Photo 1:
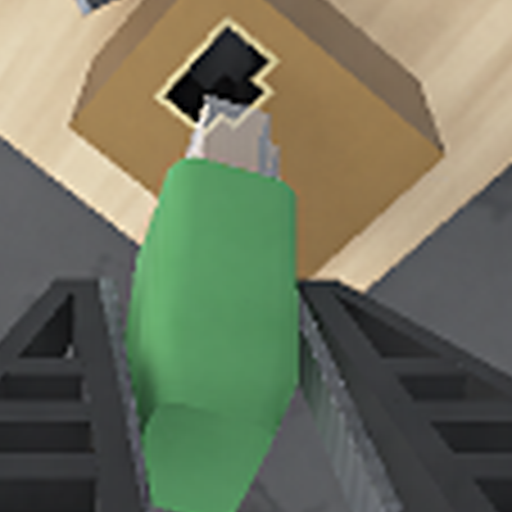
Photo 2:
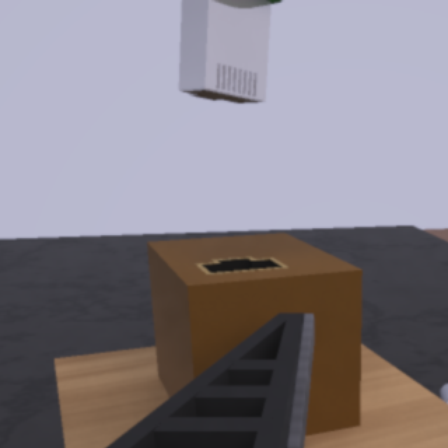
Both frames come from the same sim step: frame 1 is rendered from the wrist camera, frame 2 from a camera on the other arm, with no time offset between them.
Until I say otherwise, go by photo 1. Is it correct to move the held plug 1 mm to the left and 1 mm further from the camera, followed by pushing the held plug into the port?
Not yet. Swing the held plug's tail end 8.4 deg nearer to the camera, pivoting on its tip. Roll it 23.5 deg clockwise, as seen from its tail end. Then make that move, and push it straight in.
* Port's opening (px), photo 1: (215, 78)
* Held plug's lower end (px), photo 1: (220, 150)
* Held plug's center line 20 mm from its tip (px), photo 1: (211, 261)
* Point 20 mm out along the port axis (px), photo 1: (210, 138)
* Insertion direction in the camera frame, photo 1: [0.17, -0.51, 0.84]
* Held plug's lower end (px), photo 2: (222, 97)
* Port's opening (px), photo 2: (241, 266)
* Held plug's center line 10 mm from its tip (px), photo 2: (226, 28)
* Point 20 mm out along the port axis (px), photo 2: (236, 142)
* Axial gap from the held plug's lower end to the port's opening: 27 mm
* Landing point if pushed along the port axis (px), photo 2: (230, 266)
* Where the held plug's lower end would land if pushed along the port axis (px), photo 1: (226, 67)

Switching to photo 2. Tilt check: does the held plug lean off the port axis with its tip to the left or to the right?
Left

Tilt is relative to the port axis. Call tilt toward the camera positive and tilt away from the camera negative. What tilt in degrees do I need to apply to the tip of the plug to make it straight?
-6.4°

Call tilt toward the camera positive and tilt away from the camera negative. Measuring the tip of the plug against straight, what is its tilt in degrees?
+6.4°
